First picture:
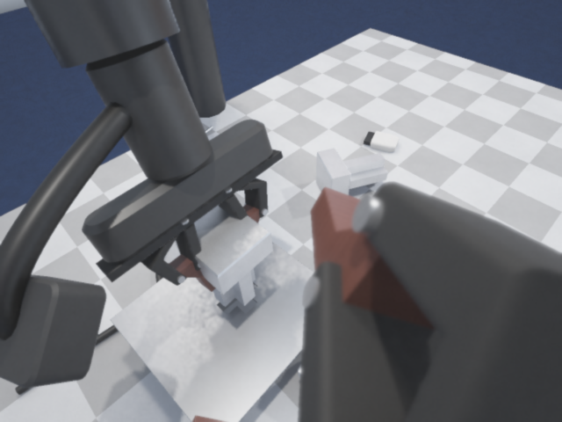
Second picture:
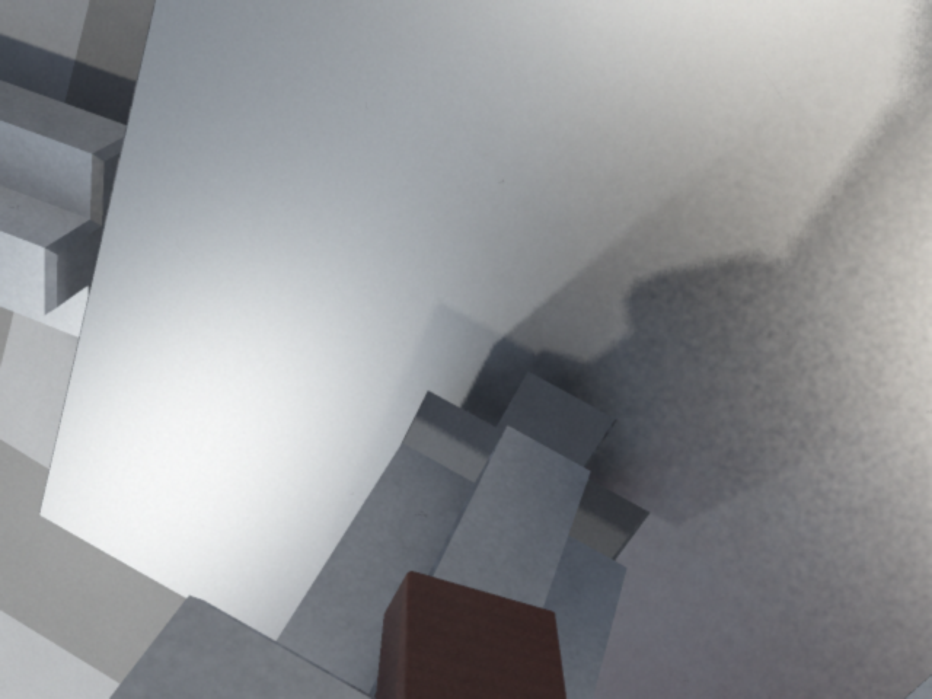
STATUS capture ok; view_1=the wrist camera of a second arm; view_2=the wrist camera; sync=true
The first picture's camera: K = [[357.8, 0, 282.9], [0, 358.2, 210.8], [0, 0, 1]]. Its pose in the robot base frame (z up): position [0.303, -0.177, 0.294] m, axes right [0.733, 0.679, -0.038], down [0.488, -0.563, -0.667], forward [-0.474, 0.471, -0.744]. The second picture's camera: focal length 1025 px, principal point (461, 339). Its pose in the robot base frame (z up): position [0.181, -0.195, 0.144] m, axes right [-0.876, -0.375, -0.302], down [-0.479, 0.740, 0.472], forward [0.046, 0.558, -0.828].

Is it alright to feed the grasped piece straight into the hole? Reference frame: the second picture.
Yes. It's lined up and straight, so guide it straight in.
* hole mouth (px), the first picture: (237, 295)
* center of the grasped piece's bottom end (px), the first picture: (236, 289)
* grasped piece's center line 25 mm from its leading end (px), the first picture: (231, 272)
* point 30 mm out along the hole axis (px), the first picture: (232, 275)
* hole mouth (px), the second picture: (518, 483)
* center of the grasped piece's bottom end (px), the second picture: (498, 527)
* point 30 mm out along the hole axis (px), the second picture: (451, 638)
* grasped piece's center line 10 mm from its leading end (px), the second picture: (476, 578)
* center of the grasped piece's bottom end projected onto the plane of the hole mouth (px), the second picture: (518, 483)
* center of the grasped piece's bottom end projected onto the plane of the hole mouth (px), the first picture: (237, 295)
